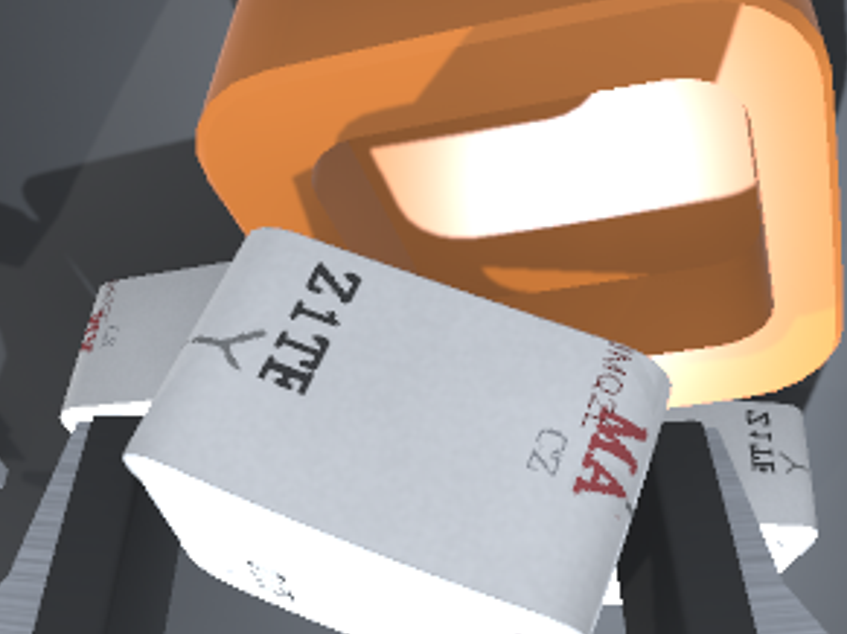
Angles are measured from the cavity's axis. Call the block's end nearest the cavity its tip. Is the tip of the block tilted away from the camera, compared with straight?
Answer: No
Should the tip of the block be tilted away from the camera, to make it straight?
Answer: Yes
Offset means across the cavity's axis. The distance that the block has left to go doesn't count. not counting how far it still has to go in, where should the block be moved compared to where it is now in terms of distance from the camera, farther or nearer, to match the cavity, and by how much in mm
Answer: nearer, 3 mm
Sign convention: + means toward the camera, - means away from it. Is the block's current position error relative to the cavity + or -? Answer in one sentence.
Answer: The error is -.
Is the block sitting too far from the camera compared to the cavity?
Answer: Yes
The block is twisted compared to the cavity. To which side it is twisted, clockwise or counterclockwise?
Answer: Clockwise
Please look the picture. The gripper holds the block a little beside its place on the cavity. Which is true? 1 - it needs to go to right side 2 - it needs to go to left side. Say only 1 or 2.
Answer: 1
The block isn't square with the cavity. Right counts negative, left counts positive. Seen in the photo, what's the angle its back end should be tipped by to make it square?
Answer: -18°
